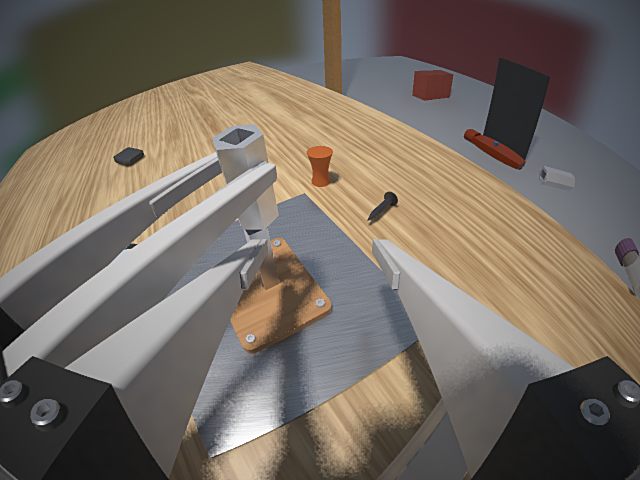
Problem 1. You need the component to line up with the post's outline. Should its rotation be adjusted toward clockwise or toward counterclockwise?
It should be adjusted toward clockwise.

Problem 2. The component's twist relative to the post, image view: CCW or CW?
CCW

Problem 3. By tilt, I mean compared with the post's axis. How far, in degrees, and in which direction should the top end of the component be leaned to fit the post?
2° to the right

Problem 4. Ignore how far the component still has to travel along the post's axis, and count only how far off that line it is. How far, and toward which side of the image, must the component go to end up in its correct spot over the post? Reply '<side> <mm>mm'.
left 2.5mm

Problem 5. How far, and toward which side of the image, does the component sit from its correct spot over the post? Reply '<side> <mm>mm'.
right 2.5mm

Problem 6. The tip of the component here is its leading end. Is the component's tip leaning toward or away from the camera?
It's leaning away from the camera.
